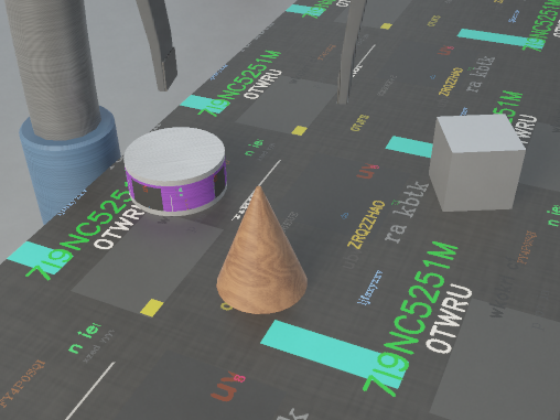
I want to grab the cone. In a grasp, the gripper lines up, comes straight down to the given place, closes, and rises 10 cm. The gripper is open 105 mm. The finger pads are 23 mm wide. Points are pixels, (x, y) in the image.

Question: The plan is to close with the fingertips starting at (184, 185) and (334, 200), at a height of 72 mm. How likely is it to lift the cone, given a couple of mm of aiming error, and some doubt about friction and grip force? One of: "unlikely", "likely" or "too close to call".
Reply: too close to call
